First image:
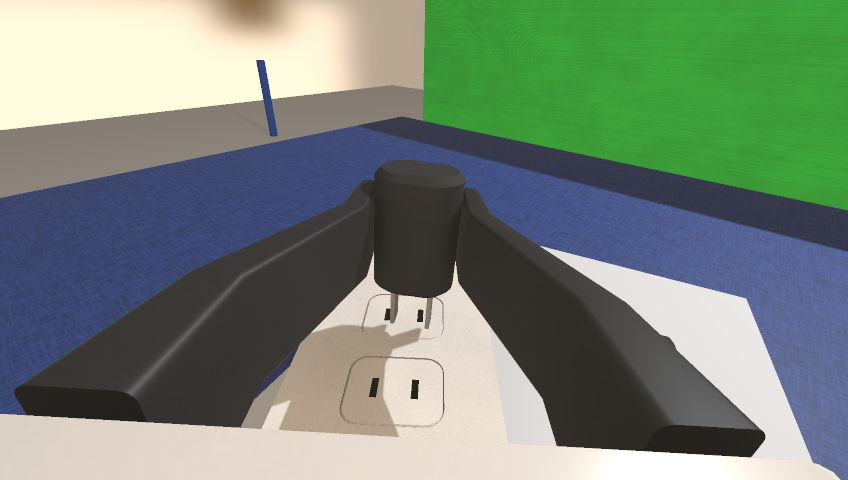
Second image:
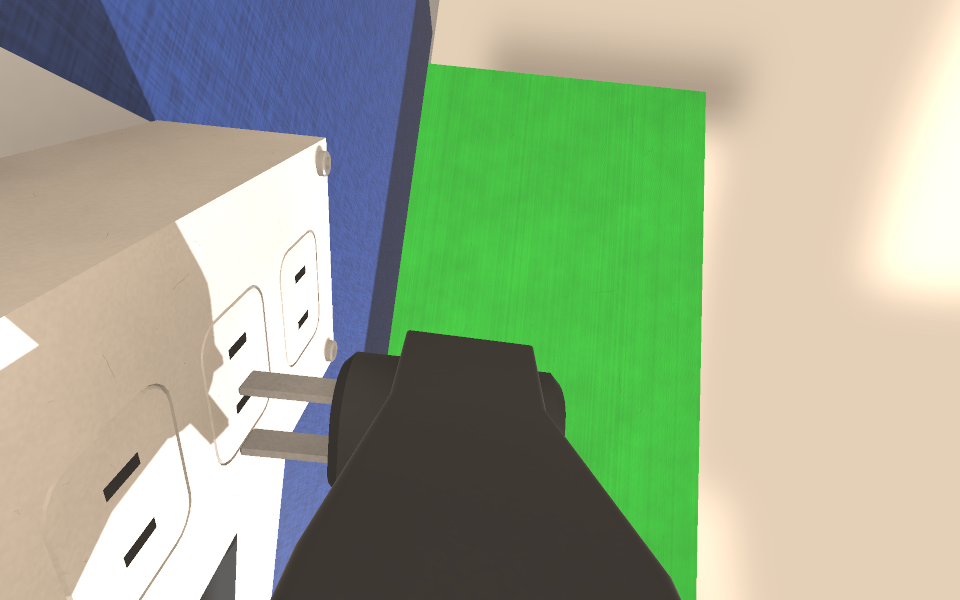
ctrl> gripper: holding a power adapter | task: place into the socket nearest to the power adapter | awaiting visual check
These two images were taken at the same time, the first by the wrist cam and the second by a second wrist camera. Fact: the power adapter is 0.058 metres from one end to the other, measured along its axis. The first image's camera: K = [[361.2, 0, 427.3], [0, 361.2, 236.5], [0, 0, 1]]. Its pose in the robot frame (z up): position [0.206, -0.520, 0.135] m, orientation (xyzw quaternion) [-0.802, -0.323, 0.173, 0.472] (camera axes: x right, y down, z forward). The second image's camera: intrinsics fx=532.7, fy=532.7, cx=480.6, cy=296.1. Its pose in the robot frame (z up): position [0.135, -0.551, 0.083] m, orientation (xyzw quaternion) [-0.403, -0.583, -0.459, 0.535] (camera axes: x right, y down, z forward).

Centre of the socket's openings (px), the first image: (404, 314)
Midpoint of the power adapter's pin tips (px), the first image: (410, 321)
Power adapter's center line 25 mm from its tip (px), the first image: (414, 262)
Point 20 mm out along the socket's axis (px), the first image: (403, 273)
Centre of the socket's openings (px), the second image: (241, 373)
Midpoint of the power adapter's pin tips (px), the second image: (245, 412)
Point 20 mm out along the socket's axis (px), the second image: (343, 383)
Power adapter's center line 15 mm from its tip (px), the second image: (327, 420)
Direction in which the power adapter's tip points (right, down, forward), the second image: [-0.99, -0.12, -0.07]
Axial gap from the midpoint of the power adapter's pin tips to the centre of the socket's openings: 3.8 mm
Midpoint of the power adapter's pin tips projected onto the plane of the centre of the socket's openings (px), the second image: (224, 410)
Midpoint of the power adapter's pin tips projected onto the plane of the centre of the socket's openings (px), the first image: (410, 329)
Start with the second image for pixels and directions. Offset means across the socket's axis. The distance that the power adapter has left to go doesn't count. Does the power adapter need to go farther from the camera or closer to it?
Farther from the camera, by 3.9 mm.
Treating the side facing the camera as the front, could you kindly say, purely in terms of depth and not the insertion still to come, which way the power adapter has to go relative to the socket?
Toward the back
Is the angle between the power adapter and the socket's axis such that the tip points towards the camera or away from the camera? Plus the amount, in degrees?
4° towards
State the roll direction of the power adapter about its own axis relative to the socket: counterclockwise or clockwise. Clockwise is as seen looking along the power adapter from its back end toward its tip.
Clockwise
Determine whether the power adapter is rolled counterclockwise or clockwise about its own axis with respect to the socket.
Clockwise
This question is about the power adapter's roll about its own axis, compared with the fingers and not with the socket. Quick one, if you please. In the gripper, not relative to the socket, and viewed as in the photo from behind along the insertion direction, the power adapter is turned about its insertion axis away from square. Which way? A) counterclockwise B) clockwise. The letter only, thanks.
B
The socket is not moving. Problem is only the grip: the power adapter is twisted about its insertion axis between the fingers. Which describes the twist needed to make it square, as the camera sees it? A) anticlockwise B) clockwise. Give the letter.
A
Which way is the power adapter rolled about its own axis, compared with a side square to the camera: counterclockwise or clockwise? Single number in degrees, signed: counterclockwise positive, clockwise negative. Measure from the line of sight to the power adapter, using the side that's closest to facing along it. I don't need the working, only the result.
34
